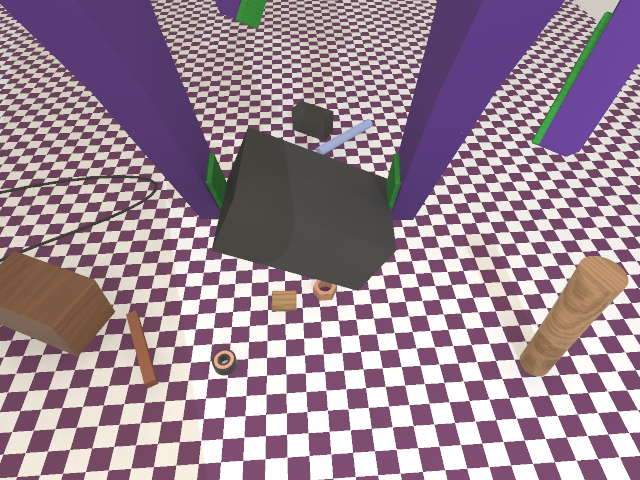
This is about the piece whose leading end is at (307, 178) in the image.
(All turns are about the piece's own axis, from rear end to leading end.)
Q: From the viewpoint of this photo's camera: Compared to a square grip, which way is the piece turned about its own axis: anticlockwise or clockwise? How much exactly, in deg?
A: Clockwise, 25°
